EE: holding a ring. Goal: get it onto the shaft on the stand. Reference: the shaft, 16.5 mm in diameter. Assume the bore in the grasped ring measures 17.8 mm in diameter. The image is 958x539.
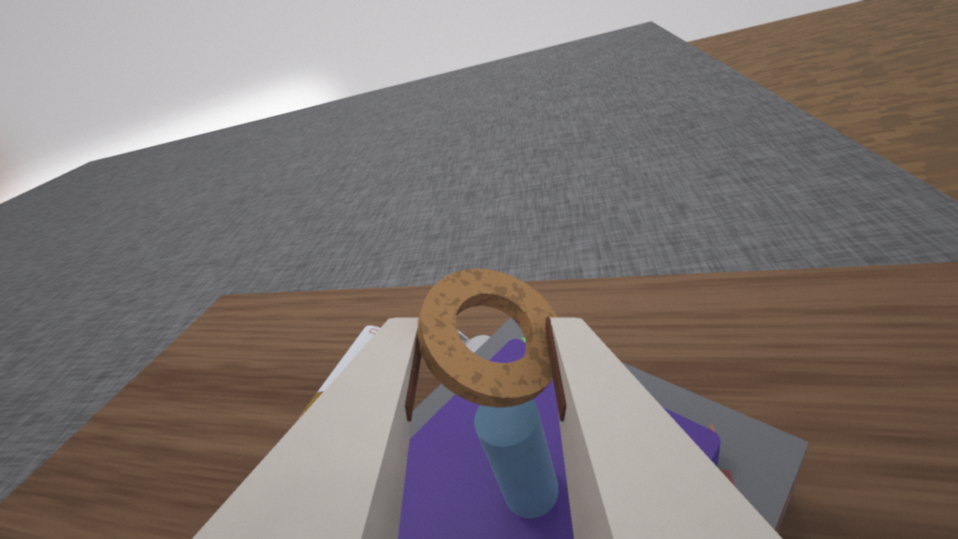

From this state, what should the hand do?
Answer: Swing the ring's upper end 26.5° left and 20.8° to the far side, pivoting on its lower end. Shift the ring 2.0 mm left and 2.1 mm to the near side. Then push it straight on.

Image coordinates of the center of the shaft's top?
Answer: [505, 416]

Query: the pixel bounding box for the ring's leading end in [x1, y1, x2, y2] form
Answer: [416, 281, 556, 408]

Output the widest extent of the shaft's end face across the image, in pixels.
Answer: 65 px

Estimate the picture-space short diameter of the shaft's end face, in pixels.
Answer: 54 px

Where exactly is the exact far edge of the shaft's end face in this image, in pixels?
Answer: [497, 392]

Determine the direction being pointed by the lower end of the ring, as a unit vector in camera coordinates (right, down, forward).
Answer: [-0.29, 0.64, 0.71]

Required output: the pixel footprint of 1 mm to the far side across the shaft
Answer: 3.3

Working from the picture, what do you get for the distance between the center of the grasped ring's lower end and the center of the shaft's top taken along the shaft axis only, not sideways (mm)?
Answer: 25.1 mm

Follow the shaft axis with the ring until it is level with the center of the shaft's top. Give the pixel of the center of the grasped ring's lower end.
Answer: [511, 407]
